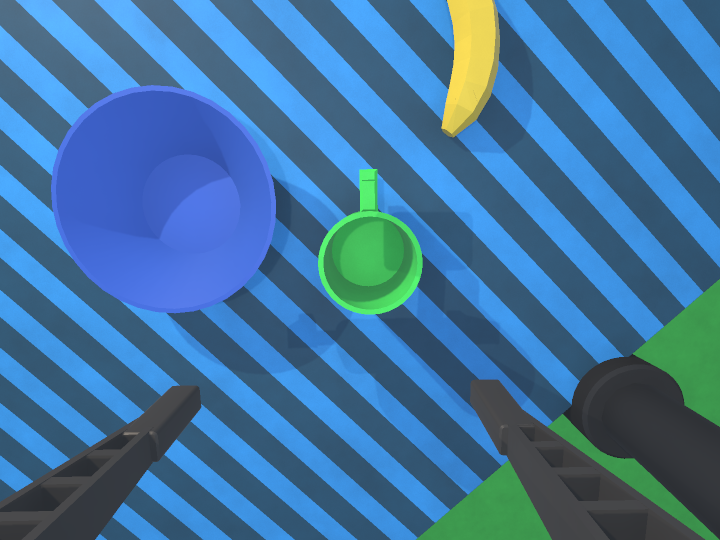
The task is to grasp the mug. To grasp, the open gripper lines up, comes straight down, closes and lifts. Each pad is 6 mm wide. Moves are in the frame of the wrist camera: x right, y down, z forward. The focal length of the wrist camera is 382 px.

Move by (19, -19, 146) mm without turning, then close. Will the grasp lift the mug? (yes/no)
no

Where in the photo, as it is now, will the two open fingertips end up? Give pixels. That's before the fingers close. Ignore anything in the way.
(310, 304) and (438, 301)
